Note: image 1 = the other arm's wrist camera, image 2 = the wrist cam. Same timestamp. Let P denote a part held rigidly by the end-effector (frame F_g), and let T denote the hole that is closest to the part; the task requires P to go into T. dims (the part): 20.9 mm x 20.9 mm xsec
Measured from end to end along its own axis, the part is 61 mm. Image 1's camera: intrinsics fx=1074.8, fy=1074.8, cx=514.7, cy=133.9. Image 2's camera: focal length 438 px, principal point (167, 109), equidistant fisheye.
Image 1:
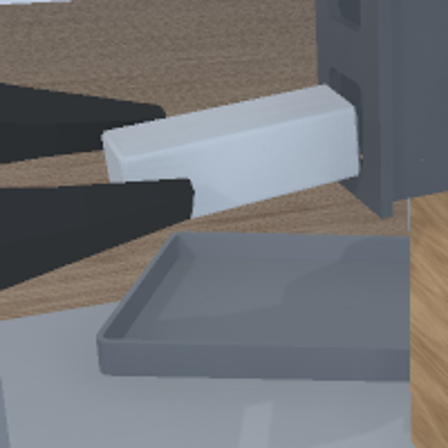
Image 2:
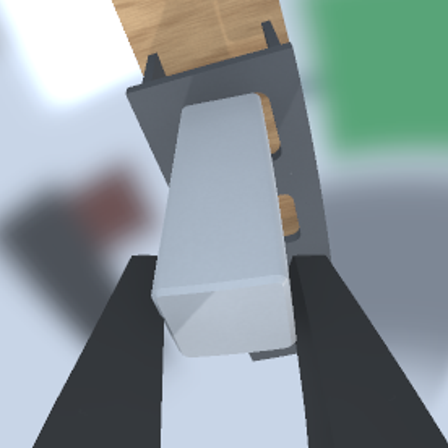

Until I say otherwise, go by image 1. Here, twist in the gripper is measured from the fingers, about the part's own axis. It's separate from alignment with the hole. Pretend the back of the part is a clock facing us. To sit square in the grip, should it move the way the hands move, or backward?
It should move the way the hands move, 17°.
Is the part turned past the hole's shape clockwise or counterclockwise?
clockwise
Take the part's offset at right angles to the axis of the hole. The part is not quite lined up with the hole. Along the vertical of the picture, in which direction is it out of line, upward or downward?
Downward
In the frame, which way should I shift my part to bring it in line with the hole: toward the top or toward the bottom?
top
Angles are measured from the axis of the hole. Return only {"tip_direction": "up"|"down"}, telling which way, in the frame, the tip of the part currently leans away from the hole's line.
{"tip_direction": "up"}
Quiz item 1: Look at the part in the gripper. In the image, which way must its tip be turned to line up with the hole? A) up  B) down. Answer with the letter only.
B
